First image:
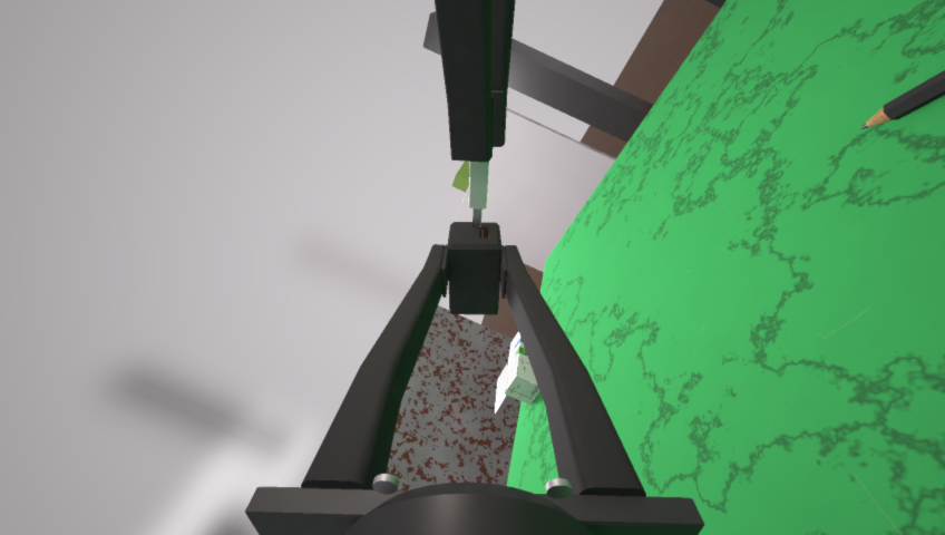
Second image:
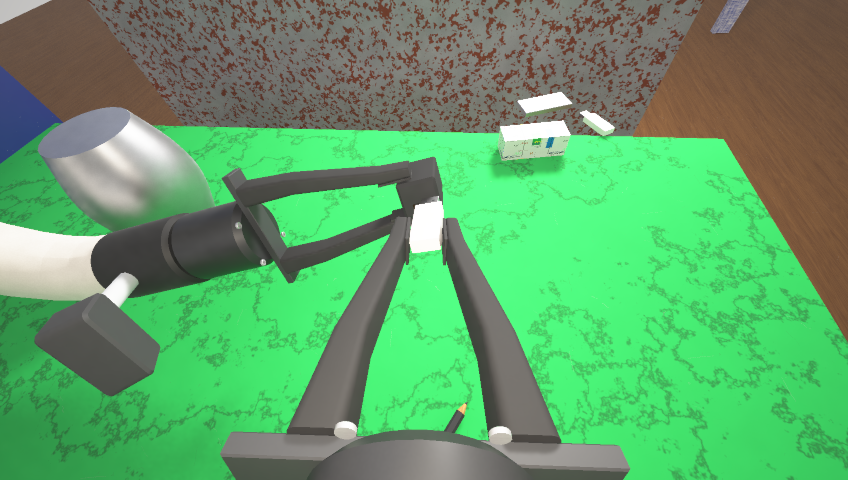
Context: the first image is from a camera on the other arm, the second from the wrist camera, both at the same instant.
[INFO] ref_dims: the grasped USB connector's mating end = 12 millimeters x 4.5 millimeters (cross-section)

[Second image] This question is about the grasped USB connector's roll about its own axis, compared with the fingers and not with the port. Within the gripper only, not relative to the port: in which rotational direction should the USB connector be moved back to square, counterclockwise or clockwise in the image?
Clockwise
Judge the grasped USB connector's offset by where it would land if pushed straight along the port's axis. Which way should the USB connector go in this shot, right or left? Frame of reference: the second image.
It should go left.
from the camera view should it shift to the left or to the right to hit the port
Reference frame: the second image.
to the left
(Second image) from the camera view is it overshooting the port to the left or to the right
to the right
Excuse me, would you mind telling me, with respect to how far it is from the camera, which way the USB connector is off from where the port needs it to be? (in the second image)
Too near the camera
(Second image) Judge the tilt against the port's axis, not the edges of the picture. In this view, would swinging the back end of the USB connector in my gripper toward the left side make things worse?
Yes
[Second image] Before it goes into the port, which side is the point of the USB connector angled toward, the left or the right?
It's angled toward the right.
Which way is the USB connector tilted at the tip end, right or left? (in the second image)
Right
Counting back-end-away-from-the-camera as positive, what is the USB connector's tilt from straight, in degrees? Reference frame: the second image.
2 degrees
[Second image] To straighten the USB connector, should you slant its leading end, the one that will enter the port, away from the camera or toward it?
away
